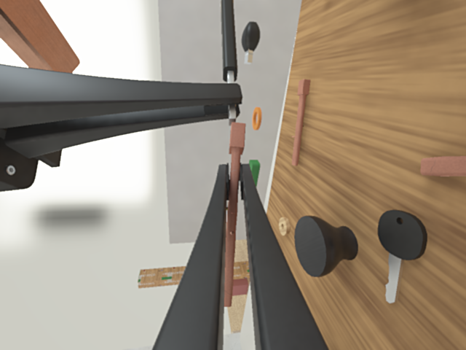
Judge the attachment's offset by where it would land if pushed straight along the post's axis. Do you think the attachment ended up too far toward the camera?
No
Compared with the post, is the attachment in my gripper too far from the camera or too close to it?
It's too far from the camera.
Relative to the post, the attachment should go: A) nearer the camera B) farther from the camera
A
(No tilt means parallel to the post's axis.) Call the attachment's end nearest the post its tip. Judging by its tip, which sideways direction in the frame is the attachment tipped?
Right
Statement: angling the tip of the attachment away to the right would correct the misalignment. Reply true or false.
false
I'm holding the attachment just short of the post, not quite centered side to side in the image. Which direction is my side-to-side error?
Rightward.
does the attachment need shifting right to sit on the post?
no
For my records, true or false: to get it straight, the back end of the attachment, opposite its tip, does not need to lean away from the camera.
True
